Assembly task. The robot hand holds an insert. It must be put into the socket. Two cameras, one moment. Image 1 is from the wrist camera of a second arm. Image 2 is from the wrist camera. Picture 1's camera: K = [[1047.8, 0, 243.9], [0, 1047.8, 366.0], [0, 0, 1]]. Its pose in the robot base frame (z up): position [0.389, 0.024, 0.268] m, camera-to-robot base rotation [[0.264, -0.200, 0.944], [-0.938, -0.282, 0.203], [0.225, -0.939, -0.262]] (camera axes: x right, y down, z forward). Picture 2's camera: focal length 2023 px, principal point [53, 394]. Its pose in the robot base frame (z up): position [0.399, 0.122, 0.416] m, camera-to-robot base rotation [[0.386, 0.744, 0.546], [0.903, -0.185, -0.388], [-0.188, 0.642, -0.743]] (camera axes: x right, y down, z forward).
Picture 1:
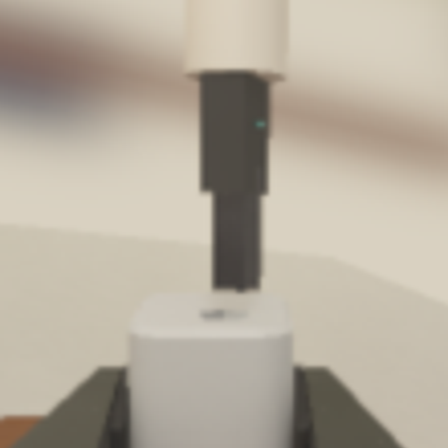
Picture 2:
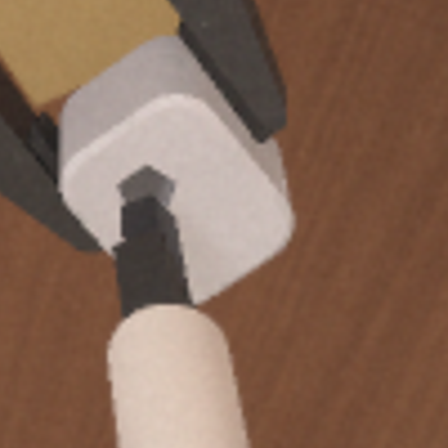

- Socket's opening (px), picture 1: [224, 314]
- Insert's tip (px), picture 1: [234, 290]
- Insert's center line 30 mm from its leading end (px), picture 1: [237, 22]
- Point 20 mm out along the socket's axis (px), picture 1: [223, 138]
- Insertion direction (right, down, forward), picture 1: [0.00, 0.97, 0.25]
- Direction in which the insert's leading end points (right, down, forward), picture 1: [-0.01, 0.99, 0.14]
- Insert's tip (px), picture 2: [145, 217]
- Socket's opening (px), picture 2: [147, 192]
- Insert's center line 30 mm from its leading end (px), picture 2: [175, 397]
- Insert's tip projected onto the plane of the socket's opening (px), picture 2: [144, 205]
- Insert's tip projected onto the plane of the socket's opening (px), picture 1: [234, 313]
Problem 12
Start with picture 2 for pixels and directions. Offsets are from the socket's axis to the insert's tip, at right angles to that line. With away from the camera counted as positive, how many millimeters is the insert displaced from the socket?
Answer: 2 mm
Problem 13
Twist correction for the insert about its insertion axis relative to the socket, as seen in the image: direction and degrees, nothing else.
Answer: counterclockwise 16°
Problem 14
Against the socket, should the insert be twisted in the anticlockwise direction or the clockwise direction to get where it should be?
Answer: anticlockwise
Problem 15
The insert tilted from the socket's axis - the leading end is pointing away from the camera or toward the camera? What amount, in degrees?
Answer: Toward, 6°
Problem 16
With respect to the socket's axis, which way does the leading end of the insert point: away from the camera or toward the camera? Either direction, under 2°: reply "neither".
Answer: Toward
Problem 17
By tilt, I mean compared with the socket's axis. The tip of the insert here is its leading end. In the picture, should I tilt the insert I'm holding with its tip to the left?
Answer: No
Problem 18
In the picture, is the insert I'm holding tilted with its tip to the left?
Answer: Yes
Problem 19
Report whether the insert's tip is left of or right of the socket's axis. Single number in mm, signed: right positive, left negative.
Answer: 0
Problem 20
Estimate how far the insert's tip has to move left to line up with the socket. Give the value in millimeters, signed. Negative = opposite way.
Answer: 0
